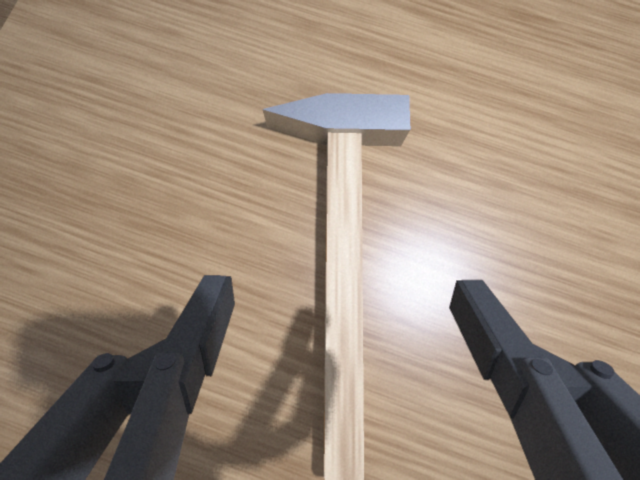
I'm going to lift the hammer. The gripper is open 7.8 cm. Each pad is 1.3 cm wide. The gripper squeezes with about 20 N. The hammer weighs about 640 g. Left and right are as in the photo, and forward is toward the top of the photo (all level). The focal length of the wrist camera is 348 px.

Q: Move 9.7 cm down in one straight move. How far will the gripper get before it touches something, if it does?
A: All the way
